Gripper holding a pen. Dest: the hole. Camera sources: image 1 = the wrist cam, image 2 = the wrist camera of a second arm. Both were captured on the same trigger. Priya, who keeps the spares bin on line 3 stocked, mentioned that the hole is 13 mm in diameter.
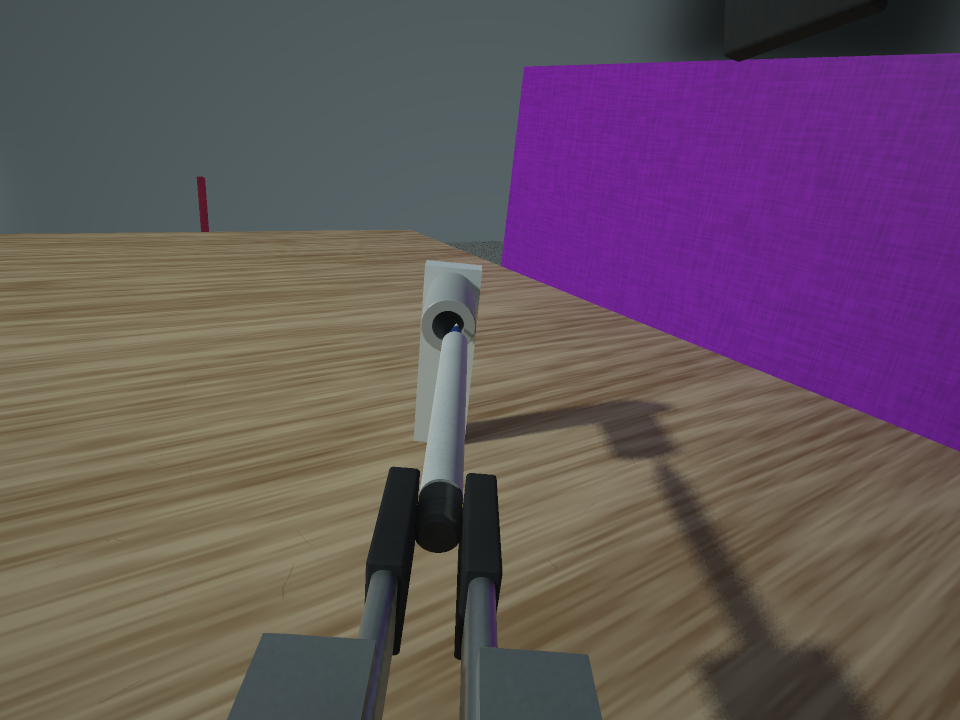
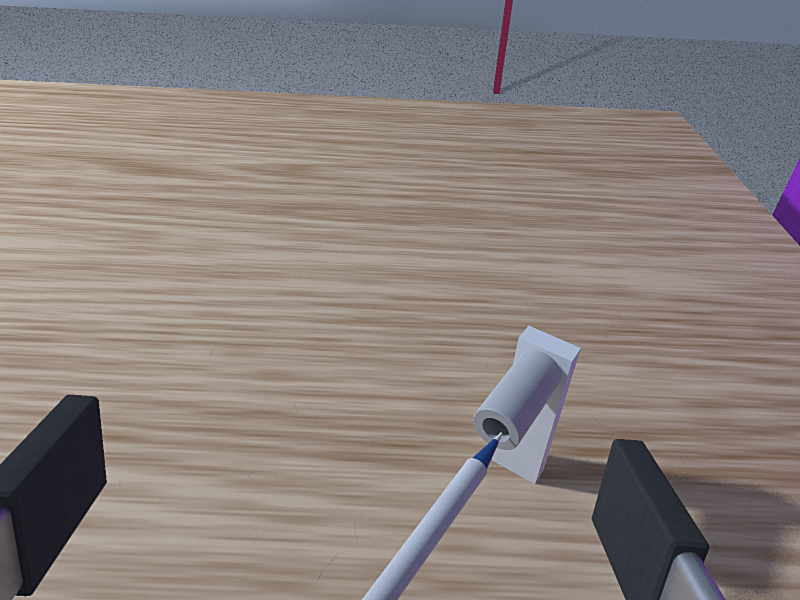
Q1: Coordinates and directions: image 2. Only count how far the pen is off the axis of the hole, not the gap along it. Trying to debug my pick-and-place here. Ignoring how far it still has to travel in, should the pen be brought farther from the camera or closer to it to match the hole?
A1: Farther
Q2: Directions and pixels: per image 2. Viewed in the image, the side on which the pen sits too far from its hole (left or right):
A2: Right
